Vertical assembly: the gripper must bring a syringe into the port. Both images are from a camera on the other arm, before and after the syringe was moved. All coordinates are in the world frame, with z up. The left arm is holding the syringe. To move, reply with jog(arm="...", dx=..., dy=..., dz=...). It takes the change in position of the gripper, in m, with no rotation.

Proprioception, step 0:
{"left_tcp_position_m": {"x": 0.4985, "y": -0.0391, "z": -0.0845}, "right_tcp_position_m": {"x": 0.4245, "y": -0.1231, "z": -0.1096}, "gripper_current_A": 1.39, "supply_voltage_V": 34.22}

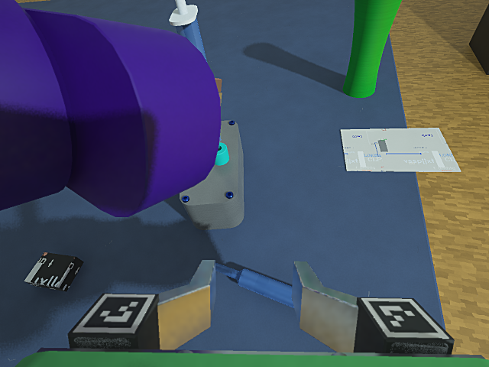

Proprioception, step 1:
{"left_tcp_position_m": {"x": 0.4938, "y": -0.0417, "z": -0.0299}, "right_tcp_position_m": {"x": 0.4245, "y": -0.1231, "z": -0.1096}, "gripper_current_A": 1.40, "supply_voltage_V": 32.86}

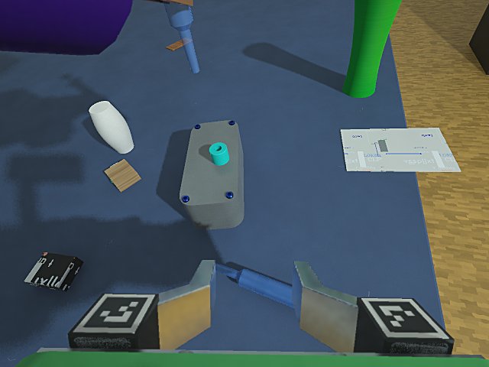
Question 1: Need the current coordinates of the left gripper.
{"x": 0.4938, "y": -0.0417, "z": -0.0299}

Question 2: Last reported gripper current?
1.40 A

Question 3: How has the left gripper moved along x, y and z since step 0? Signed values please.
{"x": -0.0047, "y": -0.0026, "z": 0.0546}

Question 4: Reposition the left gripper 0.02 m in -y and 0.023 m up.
jog(arm="left", dx=0.0000, dy=-0.0200, dz=0.0230)
